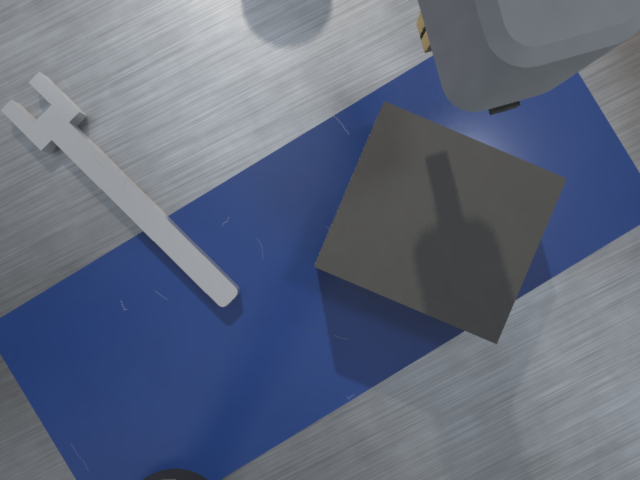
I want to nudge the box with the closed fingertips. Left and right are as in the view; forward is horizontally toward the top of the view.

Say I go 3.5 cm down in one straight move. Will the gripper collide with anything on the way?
No.
